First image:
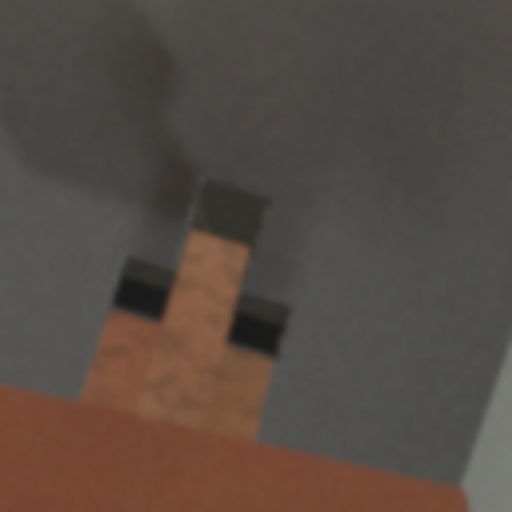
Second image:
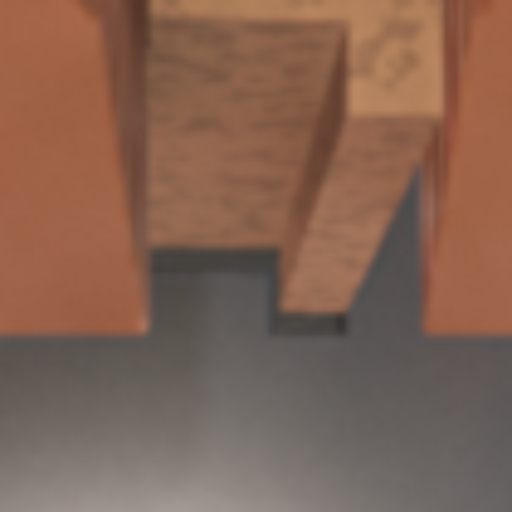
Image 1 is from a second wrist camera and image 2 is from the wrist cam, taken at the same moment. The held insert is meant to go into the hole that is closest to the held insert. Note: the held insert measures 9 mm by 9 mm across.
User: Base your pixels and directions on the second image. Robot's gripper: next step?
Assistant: It's lined up and straight, so push it straight in.
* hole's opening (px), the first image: x=213, y=261
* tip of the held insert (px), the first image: x=199, y=310
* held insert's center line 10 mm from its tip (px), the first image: x=168, y=416
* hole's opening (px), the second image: x=242, y=231
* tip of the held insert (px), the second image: x=243, y=210
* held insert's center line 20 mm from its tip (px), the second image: x=264, y=114
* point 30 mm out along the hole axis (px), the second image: x=275, y=87
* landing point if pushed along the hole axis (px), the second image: x=238, y=231
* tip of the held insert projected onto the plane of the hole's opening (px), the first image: x=214, y=259
